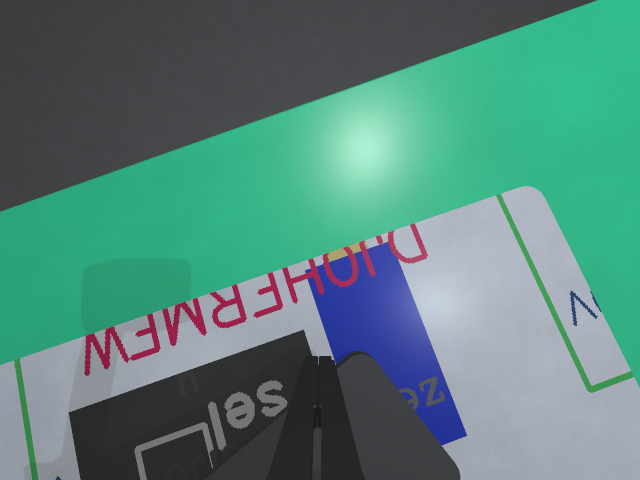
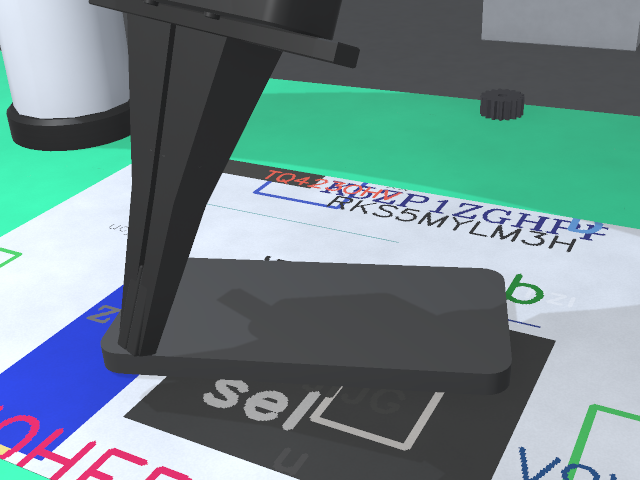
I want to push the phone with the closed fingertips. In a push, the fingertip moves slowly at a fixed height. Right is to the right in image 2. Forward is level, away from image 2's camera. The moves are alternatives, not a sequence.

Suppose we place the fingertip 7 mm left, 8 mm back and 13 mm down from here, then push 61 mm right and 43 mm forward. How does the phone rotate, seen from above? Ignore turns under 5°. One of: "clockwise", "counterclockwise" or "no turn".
clockwise

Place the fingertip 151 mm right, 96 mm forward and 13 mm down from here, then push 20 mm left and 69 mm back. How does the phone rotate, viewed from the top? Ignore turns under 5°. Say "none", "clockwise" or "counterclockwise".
clockwise

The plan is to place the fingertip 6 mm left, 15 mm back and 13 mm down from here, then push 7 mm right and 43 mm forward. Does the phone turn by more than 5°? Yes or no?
Yes

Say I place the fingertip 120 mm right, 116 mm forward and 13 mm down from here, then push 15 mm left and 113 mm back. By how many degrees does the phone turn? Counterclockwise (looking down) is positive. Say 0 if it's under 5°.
-38

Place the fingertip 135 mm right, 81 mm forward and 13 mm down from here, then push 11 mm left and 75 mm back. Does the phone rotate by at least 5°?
Yes.

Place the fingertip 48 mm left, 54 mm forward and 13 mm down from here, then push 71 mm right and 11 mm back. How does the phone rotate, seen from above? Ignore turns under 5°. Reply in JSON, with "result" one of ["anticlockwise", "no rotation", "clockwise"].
{"result": "no rotation"}

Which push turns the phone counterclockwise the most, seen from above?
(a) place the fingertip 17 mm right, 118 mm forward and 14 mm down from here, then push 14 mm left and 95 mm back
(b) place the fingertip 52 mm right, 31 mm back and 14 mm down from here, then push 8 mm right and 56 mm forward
(a)

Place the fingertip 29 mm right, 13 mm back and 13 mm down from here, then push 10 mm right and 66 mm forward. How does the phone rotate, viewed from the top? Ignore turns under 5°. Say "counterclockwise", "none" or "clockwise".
clockwise
